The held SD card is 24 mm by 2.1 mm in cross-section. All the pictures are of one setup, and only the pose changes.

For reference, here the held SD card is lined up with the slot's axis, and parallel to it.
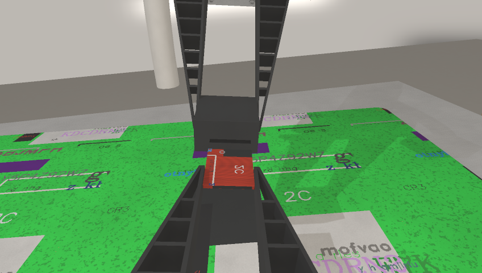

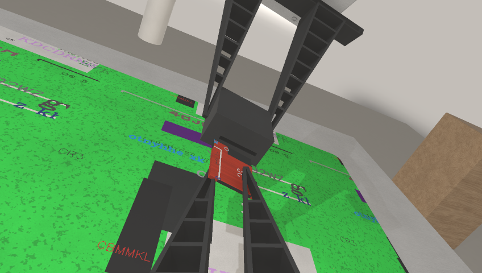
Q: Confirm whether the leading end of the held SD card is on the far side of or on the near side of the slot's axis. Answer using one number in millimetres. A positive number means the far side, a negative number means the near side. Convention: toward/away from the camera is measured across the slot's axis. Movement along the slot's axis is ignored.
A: -2

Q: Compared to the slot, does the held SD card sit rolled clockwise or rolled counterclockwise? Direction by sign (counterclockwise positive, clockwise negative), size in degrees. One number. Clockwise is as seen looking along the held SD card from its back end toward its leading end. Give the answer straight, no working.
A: -3

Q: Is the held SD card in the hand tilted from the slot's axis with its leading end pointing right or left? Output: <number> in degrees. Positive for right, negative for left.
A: -1

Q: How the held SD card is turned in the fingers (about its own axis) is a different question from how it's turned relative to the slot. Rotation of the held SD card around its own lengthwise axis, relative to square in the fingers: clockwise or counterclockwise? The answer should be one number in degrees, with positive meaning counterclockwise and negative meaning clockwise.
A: -31

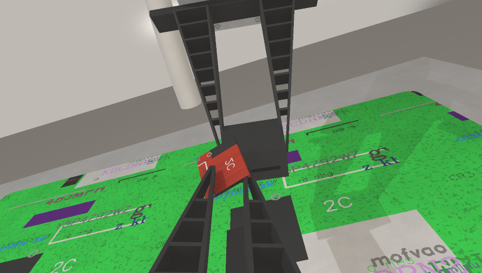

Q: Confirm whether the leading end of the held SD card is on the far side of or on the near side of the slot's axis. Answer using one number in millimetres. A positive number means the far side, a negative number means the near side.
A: -17

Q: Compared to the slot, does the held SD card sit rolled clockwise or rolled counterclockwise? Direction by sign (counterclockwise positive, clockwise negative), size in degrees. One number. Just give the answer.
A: 20

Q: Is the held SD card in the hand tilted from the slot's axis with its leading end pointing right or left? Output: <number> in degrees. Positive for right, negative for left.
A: -14

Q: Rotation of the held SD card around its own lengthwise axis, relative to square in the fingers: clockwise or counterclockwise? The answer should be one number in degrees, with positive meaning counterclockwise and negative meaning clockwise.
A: 31

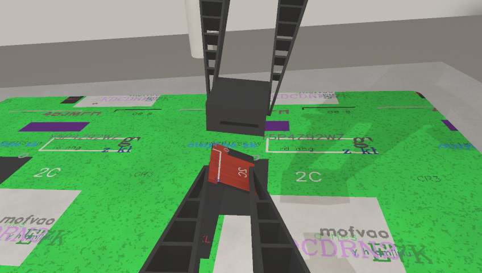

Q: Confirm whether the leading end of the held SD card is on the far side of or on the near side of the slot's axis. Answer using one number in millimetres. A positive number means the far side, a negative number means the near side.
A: 0

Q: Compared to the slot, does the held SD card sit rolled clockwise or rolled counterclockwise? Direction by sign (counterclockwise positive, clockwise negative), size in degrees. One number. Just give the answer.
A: -21

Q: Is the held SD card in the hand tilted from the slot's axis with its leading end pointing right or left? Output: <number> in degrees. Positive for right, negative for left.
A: -7

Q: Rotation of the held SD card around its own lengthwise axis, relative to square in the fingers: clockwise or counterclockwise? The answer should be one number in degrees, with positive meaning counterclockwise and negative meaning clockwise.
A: -21

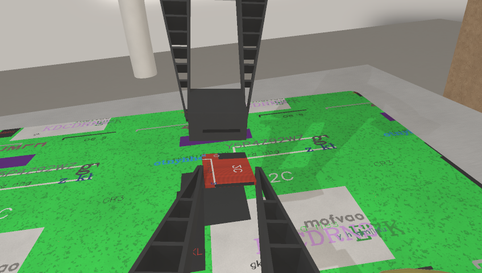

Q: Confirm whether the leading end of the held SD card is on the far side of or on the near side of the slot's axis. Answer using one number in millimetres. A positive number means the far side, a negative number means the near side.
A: -3

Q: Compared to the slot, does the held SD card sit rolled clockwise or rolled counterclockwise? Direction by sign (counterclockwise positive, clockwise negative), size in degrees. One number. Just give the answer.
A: 0

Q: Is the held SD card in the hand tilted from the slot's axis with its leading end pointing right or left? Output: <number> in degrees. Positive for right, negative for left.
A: -4

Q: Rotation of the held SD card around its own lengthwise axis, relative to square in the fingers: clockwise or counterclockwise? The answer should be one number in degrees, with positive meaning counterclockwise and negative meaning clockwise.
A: 1

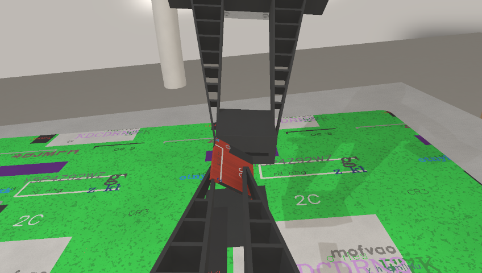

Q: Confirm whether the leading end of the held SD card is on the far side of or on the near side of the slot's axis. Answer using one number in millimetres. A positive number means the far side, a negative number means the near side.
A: -17

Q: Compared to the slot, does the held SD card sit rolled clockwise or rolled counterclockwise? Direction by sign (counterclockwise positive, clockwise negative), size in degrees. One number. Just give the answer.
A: -31

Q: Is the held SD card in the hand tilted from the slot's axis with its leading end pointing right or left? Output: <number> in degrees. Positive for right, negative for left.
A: 0

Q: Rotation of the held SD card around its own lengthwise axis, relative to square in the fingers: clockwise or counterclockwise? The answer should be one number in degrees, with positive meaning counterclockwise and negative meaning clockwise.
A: -31
